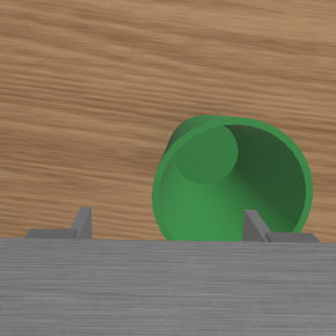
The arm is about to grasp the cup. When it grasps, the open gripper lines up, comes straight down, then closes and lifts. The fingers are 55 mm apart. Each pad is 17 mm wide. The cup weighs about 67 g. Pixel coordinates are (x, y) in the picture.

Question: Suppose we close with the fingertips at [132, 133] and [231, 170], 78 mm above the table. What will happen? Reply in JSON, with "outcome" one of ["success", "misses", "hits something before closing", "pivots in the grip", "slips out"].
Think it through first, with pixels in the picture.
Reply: Way in: clear.
The fingers overlap it by 16 mm from their tips.
Width at the pads: 8 mm
Once gripped, the pads press on it about 5° from head-on.
Weight: about 67 g
Center of mass: [214, 168], 36 mm horizontally from the middle of where it's gripped
The pads can hold that.
Answer: {"outcome": "success"}
